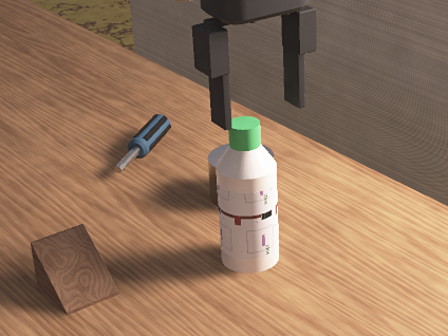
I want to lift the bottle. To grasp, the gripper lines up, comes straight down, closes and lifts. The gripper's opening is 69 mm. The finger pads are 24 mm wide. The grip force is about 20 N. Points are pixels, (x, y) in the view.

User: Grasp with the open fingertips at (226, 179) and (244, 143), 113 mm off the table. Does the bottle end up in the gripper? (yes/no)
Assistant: no
